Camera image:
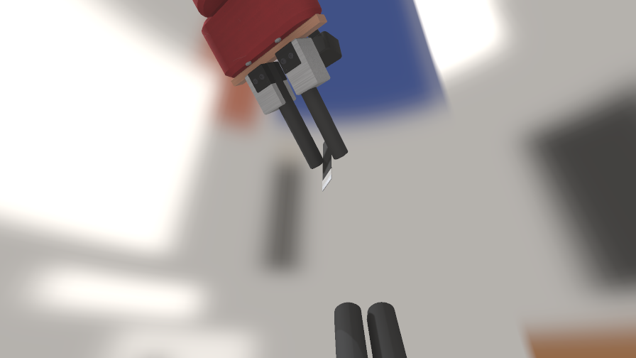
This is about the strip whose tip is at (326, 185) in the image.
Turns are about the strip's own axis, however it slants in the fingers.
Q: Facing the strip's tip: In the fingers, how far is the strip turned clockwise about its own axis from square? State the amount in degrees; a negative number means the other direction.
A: -31

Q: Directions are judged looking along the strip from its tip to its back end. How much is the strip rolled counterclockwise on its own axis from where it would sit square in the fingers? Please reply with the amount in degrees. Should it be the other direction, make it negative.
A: 31
